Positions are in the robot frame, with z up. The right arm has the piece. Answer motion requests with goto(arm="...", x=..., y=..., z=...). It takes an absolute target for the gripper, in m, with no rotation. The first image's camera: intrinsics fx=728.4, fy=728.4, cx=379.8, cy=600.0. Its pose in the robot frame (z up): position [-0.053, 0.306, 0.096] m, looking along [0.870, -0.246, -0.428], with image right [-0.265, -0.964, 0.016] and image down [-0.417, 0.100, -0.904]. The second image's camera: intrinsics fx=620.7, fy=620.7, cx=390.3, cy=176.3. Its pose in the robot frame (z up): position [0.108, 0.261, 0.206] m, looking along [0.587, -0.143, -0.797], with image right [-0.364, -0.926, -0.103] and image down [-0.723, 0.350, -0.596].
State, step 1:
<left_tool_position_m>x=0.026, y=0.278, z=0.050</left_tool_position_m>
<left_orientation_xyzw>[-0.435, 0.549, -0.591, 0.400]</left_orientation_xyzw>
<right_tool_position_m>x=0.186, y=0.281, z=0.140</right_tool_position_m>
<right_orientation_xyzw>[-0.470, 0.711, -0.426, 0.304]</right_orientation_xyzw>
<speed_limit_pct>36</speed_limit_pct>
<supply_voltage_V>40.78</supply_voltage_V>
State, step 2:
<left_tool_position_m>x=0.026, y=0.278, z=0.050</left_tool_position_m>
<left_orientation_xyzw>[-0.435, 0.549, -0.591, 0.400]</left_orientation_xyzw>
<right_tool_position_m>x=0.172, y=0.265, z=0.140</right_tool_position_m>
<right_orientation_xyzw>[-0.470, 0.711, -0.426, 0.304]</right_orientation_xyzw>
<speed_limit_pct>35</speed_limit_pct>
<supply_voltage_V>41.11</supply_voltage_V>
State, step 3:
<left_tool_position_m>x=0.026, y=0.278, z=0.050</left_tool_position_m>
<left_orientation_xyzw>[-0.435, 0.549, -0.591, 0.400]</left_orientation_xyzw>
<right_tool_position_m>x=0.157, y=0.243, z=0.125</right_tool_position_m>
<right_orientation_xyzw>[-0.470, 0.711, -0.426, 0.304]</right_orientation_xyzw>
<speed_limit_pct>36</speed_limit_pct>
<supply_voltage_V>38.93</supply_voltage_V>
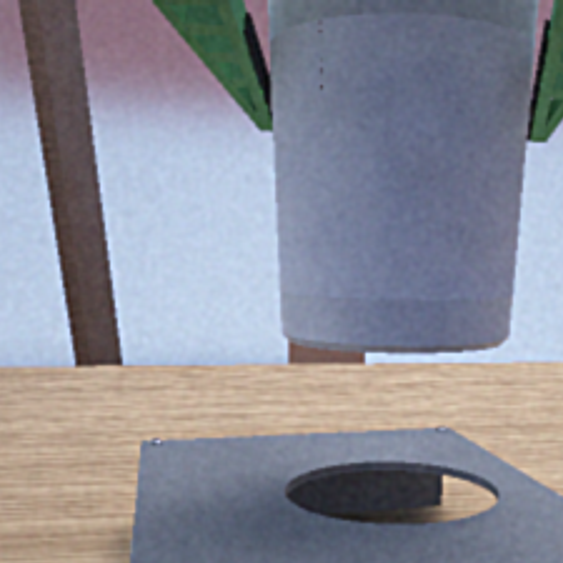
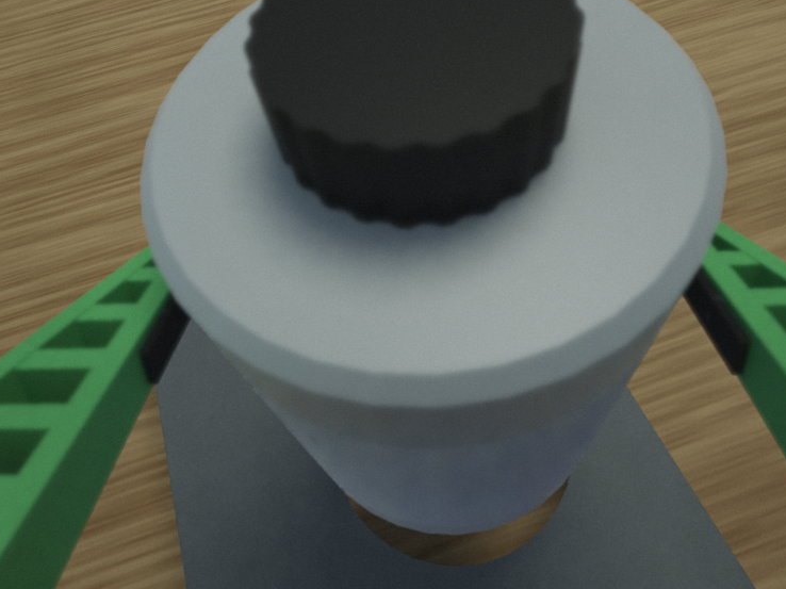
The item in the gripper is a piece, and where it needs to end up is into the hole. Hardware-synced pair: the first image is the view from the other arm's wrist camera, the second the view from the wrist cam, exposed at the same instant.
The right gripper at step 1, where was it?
x=0.186, y=0.281, z=0.140
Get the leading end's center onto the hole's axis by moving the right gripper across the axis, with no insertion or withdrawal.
goto(arm="right", x=0.157, y=0.243, z=0.125)
